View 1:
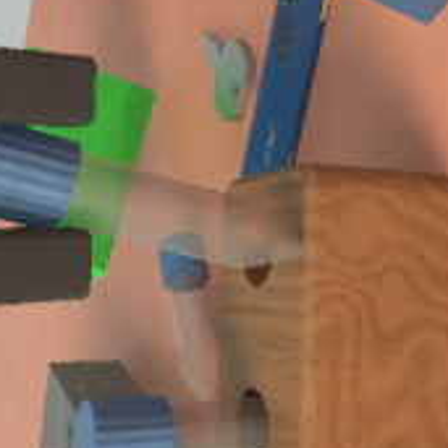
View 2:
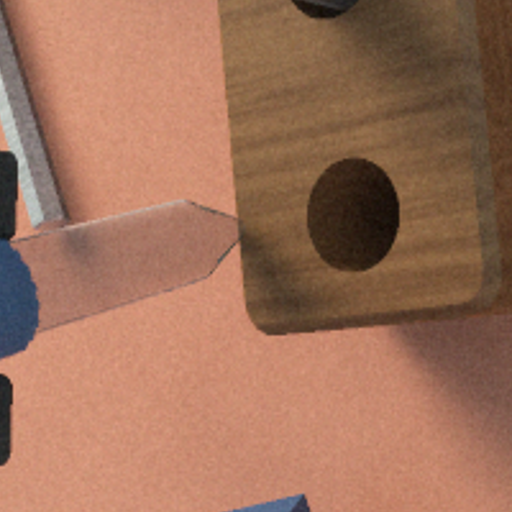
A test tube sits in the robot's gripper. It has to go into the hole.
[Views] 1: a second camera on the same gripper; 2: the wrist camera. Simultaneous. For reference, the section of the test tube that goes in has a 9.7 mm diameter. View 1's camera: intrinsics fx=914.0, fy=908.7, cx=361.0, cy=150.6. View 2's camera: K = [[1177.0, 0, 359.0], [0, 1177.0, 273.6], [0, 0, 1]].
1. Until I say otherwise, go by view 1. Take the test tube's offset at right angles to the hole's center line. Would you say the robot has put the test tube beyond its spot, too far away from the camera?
No

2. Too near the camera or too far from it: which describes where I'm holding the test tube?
Too near the camera.

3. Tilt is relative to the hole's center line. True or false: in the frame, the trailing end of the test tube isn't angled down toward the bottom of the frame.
True

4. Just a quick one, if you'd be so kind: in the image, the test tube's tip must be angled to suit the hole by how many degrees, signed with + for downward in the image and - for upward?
-12°
